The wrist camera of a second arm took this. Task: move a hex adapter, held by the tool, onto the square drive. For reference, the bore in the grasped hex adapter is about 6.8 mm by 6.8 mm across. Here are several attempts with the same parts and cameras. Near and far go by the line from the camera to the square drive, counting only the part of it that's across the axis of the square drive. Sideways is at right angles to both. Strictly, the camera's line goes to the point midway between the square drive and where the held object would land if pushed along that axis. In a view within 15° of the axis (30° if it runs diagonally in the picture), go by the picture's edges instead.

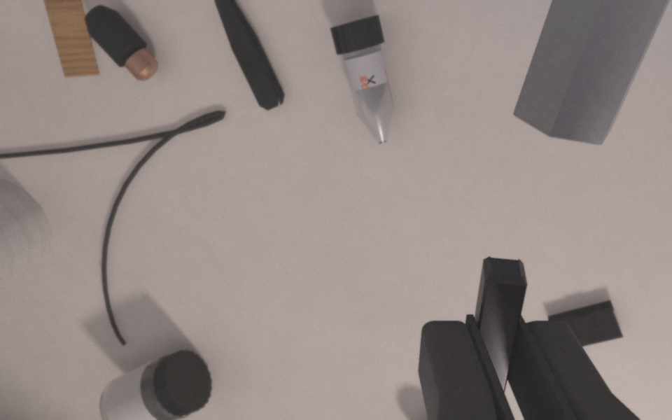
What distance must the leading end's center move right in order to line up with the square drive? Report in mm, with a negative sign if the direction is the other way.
-3.9
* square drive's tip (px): (505, 266)
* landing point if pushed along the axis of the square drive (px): (536, 244)

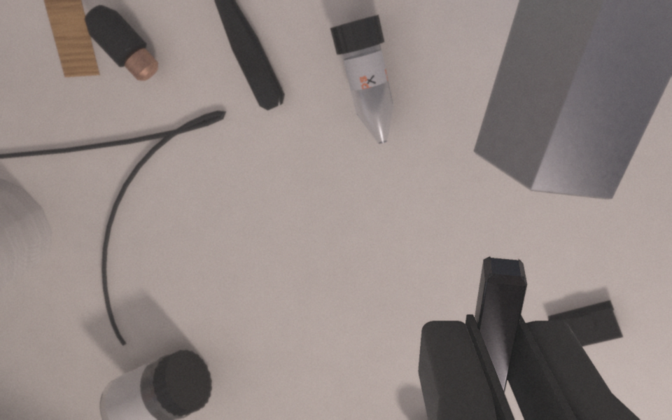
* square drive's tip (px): (505, 266)
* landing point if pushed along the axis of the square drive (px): (503, 371)

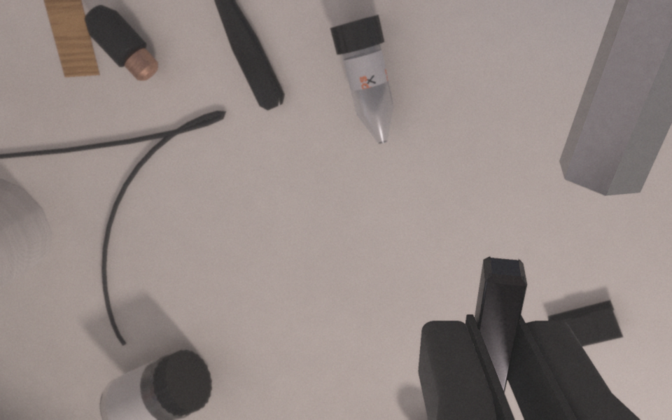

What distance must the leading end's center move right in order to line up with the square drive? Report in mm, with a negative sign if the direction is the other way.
-11.0
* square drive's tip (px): (505, 266)
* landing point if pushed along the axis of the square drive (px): (590, 205)
